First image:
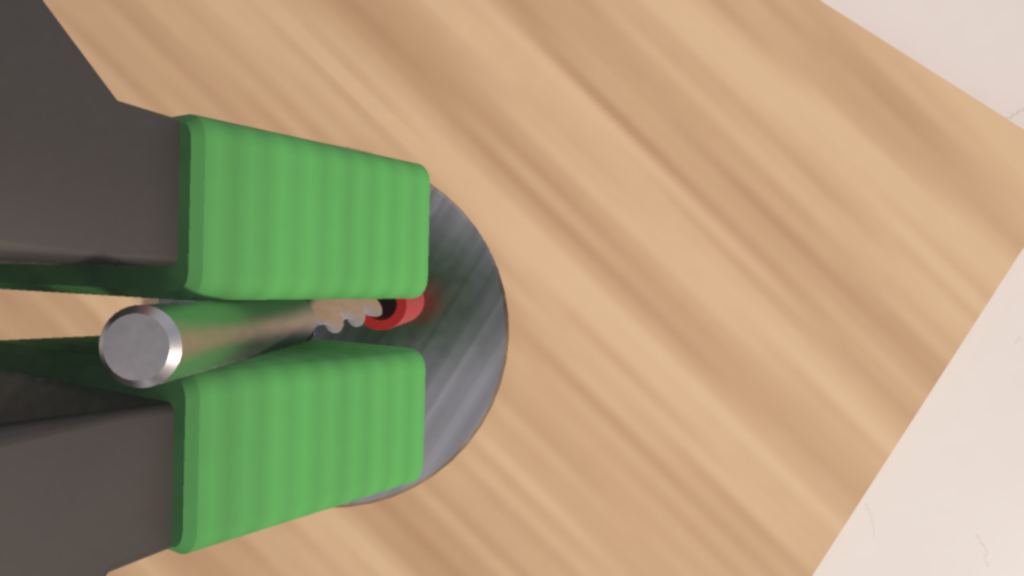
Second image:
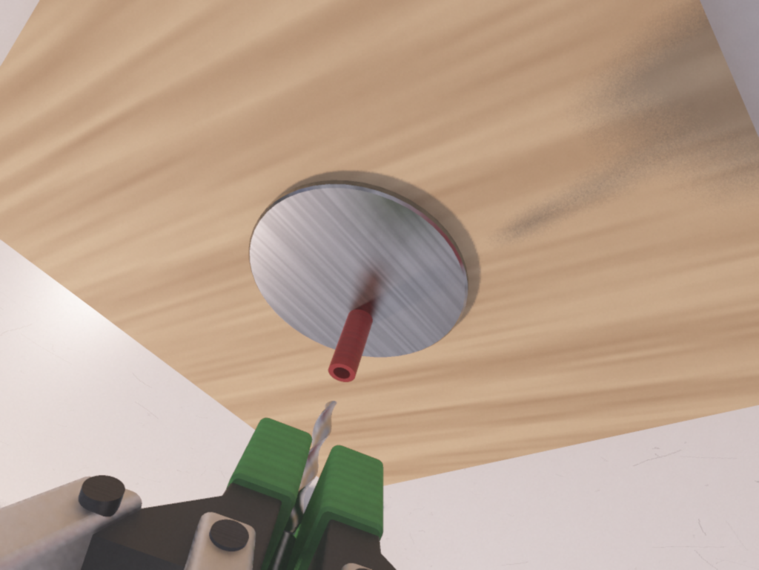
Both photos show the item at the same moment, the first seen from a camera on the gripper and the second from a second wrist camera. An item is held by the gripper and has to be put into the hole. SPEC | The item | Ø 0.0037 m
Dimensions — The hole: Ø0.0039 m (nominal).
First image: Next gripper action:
It's lined up and straight, so guide it straight in.
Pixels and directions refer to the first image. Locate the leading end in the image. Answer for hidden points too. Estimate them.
[366, 306]
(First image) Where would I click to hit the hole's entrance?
[380, 304]
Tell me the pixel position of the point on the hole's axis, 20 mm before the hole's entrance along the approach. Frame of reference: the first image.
[342, 310]
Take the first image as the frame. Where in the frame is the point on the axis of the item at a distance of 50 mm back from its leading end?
[141, 346]
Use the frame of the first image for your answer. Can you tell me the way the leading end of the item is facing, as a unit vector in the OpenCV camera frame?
[0.01, -0.01, 1.00]
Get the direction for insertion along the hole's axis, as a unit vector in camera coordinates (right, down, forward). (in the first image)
[0.01, -0.01, 1.00]
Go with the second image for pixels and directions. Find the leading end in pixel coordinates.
[331, 404]
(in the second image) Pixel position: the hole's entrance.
[341, 373]
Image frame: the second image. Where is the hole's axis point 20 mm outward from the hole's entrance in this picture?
[314, 452]
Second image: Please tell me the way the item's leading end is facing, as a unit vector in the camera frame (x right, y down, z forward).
[0.21, -0.66, 0.72]
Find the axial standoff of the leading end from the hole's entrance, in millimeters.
8.5 mm
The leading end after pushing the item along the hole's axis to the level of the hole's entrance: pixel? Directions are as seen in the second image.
[341, 373]
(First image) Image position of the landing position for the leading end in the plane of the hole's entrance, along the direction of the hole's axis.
[380, 304]
